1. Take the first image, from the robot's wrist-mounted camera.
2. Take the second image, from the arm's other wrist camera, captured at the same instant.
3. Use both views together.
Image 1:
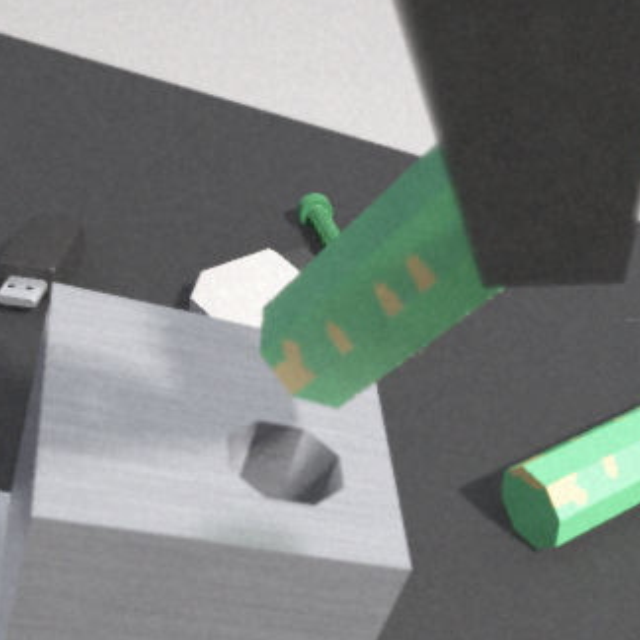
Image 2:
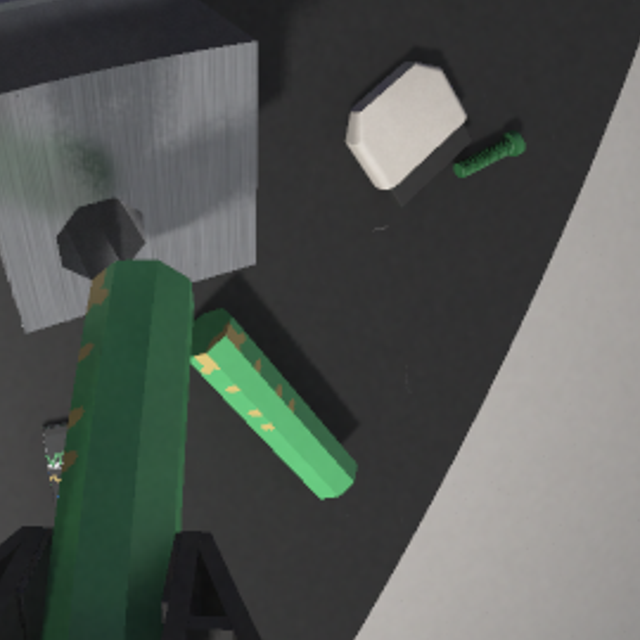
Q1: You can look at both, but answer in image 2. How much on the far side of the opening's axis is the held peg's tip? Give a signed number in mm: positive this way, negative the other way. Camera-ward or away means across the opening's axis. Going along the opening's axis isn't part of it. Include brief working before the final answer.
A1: Image 2: tip at (143, 292), opening at (102, 239)
Image 1: tip at (317, 347), opening at (286, 462)
Let g be the gap along the axis, d the offset away from image 2's camera, and s the offset to the right in image 2
s ≈ 1.8 mm
In image 2 it looks 10.4 mm out along the axis: 0.59 g + 0.8 d - 0.01 s = 10.4
In image 1 it looks -1.4 mm across the axis (right is positive): 0.83 d - 0.55 s = -1.4
Solving: g = 18.3 mm, d = -0.5 mm
Answer: -0.5

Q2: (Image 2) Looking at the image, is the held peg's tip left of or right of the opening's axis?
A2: Right

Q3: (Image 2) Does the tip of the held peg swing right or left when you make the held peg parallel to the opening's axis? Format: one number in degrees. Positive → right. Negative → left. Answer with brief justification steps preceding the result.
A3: Tip at (143, 292)
50 mm back along its center line: (111, 610)
If it were straight, that would be at (290, 548)
The difference has a component of 191.6 px left
At about 8.32 px/mm, that's 191.6 / 8.32 = 23.0 mm
Its back end leans asin(23.0 / 50) = 27° that way, so its tip points right
Answer: -27

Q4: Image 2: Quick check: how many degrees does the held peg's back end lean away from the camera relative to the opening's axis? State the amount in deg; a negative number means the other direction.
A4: 4
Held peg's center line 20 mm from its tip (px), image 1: (400, 278)
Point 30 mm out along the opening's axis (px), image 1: (354, 281)
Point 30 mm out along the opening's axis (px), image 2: (159, 347)
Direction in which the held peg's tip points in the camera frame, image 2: [0.00, -0.83, 0.56]
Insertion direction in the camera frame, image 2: [-0.43, -0.64, 0.64]
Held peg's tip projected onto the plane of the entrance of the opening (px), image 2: (110, 232)
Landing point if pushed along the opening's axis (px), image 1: (278, 452)
